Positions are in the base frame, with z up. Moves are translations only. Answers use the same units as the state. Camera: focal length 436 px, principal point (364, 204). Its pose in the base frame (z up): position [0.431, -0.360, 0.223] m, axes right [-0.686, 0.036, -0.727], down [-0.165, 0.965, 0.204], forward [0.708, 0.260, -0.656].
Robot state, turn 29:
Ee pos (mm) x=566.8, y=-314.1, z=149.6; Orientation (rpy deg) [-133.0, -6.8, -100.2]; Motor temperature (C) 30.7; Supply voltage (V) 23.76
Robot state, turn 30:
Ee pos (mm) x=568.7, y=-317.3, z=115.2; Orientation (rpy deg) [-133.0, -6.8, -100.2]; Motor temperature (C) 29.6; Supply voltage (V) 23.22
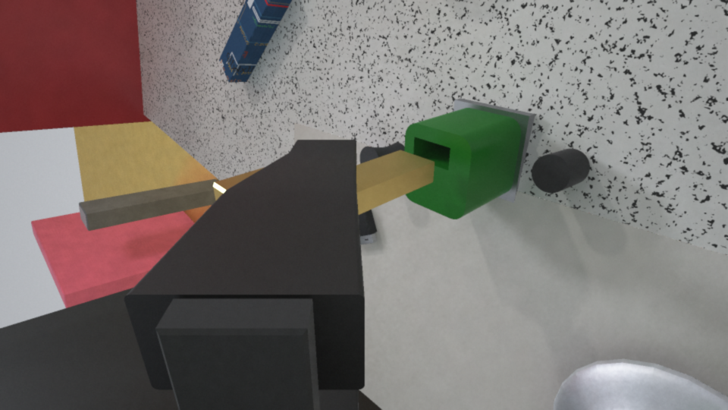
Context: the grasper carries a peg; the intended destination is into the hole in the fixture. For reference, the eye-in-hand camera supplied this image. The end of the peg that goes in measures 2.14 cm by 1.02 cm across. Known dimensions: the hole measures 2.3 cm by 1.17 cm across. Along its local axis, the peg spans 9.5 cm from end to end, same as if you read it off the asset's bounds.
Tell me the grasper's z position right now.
115.2 mm
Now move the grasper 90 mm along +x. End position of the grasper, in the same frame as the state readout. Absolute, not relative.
x=658.7, y=-317.3, z=115.2
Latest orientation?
[-133.0, -6.8, -100.2]
